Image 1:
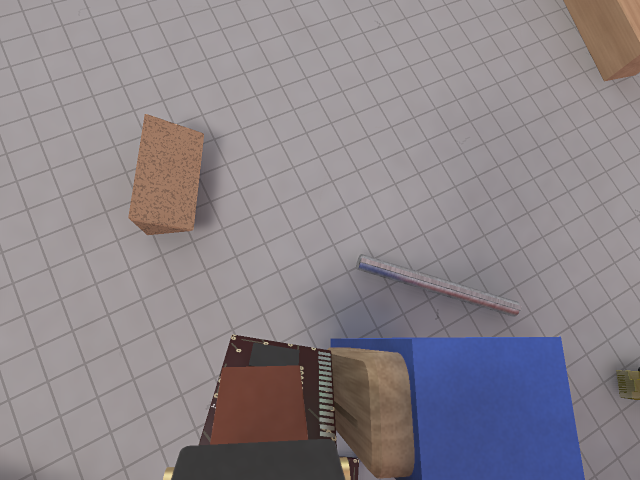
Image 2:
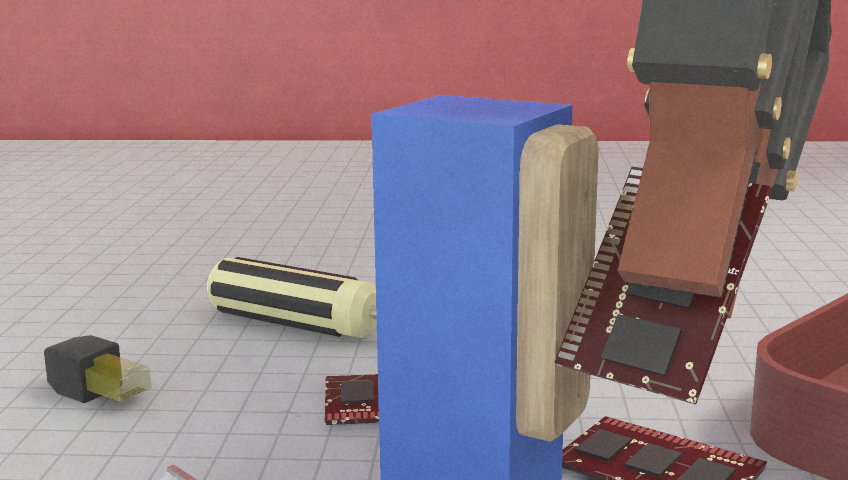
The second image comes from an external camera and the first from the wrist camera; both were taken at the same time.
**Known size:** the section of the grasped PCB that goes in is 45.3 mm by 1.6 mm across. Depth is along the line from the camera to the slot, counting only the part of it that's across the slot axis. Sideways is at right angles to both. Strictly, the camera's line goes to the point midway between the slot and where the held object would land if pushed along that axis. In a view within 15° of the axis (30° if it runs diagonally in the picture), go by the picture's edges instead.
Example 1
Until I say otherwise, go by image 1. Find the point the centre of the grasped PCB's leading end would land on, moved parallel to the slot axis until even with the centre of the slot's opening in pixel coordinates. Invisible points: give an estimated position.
(344, 412)
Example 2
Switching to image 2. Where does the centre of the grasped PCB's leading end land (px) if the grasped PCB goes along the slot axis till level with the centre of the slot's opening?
(583, 261)
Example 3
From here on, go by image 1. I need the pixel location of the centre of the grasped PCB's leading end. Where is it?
(334, 413)
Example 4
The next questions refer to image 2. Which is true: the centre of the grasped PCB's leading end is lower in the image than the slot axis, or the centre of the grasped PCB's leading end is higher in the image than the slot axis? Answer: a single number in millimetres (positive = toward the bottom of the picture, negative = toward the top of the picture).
-7
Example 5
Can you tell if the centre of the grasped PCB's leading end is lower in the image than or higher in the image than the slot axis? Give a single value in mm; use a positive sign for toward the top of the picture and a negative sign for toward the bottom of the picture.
+7
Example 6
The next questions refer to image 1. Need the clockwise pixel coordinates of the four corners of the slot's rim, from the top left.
(325, 393), (357, 420), (357, 430), (325, 399)
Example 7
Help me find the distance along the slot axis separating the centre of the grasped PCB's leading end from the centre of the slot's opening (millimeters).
3 mm
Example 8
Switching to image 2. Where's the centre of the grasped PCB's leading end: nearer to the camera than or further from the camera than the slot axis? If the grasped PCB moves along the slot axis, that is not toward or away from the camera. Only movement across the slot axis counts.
Nearer
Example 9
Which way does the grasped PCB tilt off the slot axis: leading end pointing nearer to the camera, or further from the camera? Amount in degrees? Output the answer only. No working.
Further, 9 degrees
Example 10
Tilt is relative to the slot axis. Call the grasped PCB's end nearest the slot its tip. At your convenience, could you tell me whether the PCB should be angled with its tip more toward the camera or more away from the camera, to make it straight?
Toward
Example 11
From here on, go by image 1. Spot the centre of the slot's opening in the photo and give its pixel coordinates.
(338, 408)
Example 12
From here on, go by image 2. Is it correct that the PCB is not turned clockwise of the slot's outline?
No
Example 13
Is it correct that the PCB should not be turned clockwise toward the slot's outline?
Yes
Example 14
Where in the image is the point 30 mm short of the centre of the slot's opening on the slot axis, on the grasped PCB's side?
(725, 321)
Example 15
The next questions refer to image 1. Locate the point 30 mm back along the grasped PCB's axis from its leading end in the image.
(215, 395)
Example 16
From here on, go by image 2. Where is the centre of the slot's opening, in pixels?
(582, 297)
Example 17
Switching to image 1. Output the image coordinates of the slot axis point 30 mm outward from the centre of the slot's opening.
(226, 412)
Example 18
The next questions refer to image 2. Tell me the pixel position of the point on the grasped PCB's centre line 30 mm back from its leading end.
(732, 292)
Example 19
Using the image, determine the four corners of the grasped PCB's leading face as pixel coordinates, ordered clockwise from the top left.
(630, 167), (633, 171), (557, 363), (554, 360)
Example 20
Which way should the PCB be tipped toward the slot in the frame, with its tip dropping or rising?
dropping
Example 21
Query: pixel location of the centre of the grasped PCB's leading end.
(594, 263)
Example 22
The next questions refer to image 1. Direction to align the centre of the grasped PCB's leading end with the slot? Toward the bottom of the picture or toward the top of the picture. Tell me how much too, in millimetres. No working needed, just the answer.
Up, 1 mm
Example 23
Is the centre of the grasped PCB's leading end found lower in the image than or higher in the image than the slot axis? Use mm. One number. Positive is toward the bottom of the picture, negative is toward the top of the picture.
+1
